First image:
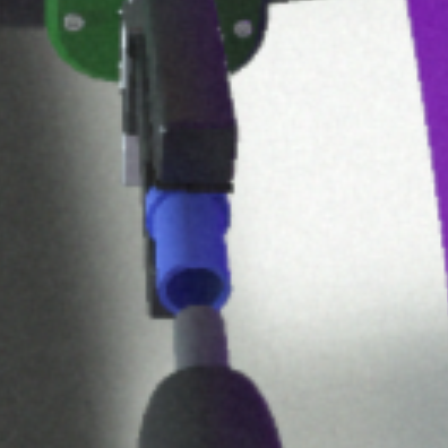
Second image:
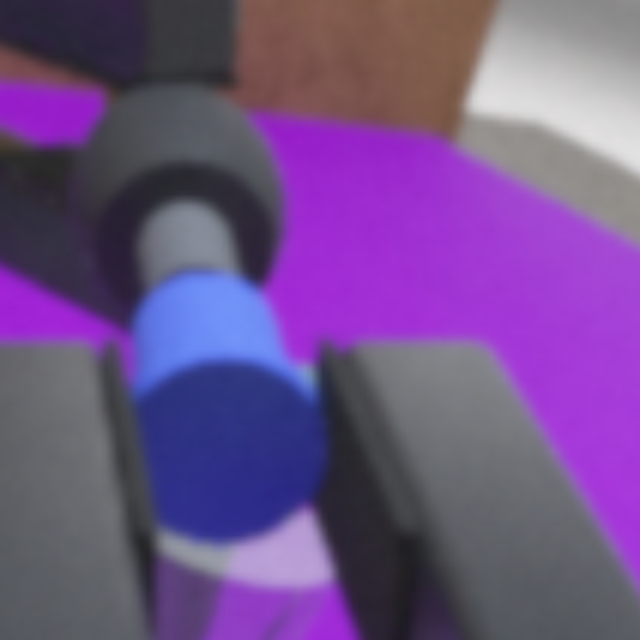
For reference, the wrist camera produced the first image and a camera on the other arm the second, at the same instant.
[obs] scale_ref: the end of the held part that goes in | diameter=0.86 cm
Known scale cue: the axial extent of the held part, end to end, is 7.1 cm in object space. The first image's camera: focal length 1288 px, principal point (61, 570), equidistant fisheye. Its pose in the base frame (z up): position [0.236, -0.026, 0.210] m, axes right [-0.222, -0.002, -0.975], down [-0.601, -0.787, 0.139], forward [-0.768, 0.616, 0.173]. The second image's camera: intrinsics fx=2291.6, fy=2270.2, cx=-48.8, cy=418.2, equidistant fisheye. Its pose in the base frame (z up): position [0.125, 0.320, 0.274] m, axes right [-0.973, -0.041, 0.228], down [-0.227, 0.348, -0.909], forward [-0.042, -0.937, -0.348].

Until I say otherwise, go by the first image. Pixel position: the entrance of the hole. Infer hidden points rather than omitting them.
(195, 290)
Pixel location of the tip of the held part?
(198, 324)
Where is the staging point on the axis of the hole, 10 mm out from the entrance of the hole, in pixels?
(198, 329)
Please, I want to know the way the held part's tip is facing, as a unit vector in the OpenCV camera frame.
[0.02, -0.79, 0.62]
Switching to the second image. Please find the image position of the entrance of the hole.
(205, 343)
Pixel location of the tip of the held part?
(196, 309)
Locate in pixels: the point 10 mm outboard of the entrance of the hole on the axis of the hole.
(198, 305)
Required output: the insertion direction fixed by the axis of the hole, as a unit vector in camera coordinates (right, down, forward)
[-0.05, 0.37, -0.93]
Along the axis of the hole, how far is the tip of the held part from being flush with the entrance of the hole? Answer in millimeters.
8.9 mm
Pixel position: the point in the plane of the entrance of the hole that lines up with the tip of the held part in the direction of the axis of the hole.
(202, 344)
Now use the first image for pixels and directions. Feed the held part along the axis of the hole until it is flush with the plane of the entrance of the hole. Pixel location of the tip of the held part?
(195, 289)
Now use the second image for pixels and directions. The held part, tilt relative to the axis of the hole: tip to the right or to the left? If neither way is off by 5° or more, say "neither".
neither
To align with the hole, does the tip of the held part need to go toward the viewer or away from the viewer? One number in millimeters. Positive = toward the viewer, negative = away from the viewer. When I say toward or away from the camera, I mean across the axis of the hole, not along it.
0.0
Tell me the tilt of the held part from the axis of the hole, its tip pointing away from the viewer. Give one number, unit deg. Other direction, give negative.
0
